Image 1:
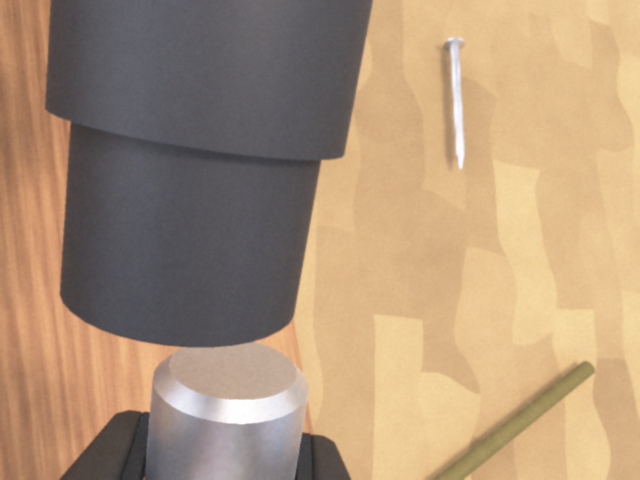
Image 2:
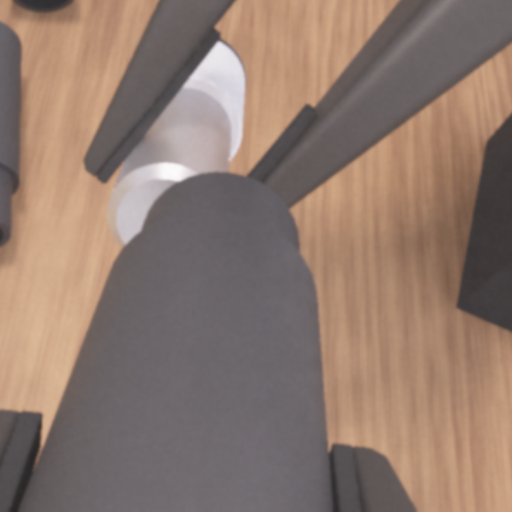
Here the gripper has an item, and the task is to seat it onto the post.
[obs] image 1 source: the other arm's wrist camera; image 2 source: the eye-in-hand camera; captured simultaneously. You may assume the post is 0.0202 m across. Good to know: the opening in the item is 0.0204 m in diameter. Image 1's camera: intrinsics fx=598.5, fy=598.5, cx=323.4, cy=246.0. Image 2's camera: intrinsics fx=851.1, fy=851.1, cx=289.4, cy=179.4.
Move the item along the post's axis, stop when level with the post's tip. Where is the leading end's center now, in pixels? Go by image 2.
[223, 210]

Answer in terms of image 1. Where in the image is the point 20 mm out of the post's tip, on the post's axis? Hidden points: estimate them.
[252, 217]

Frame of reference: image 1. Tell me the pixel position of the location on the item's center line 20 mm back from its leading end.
[204, 114]

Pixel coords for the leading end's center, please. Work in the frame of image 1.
[182, 297]

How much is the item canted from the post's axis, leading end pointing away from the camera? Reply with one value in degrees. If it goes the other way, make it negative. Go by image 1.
0

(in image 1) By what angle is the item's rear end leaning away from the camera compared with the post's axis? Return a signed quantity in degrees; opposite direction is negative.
0

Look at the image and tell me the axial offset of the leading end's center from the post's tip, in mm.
12.1 mm

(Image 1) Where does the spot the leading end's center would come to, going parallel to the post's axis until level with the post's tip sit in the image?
[173, 393]

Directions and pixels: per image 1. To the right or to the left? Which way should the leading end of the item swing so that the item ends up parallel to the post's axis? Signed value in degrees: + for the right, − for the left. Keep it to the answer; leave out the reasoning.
1

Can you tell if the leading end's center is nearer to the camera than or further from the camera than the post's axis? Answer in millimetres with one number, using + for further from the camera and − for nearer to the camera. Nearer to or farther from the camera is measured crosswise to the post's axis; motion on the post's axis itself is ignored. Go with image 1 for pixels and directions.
-7.7

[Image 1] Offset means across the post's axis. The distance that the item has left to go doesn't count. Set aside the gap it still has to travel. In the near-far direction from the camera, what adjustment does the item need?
Move it farther from the camera.

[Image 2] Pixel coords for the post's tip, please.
[164, 222]

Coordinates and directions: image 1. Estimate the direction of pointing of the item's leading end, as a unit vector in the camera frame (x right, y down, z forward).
[-0.17, 0.95, 0.26]

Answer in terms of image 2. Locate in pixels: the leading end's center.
[220, 243]

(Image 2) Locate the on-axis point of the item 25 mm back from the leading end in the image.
[207, 332]

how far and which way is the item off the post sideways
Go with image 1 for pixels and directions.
6.9 mm left

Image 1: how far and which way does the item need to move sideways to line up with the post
6.9 mm right

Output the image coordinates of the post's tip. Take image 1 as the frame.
[234, 366]
